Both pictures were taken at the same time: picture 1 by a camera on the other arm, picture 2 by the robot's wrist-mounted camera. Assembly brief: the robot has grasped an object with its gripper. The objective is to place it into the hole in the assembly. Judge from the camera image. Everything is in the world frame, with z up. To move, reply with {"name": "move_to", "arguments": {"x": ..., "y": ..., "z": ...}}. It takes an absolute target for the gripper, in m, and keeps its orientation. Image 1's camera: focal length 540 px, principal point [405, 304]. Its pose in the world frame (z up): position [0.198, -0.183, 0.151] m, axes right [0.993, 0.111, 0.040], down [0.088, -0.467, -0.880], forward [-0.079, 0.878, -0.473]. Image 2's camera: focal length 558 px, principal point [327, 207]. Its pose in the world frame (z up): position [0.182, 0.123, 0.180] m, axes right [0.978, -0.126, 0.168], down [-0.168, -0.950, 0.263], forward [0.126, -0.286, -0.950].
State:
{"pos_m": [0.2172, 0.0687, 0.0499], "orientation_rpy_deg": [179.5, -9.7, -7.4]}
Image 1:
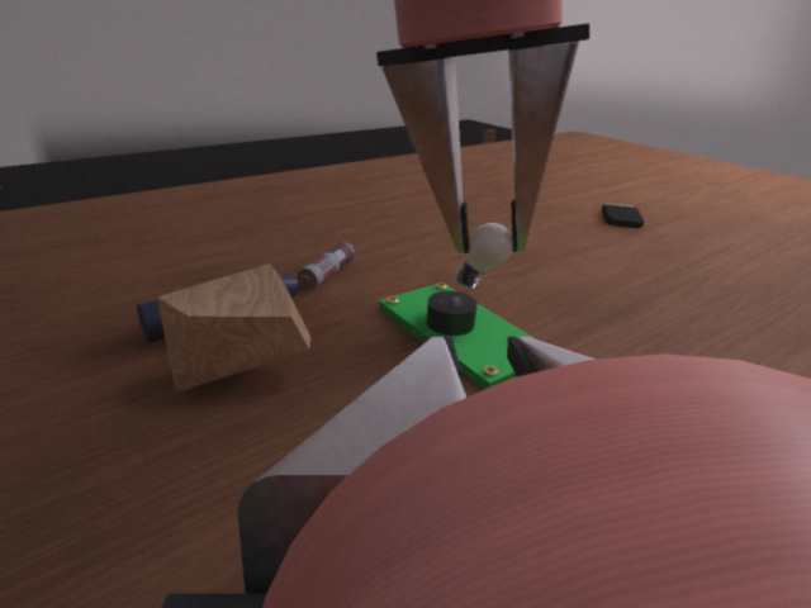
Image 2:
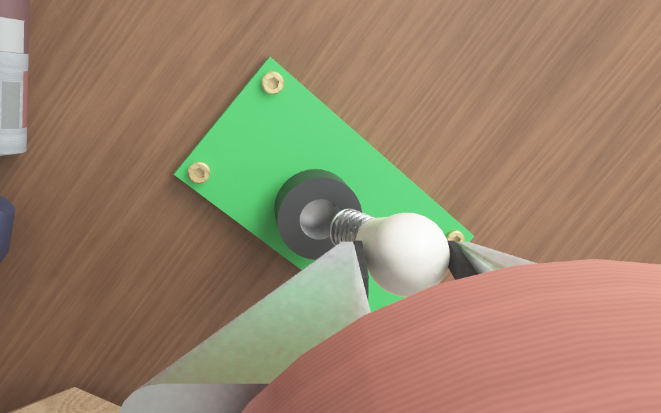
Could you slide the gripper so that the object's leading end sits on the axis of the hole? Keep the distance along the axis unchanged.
{"name": "move_to", "arguments": {"x": 0.2121, "y": 0.0684, "z": 0.0499}}

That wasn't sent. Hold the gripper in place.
{"name": "move_to", "arguments": {"x": 0.2172, "y": 0.0687, "z": 0.0499}}

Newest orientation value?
[179.5, -9.7, -7.4]
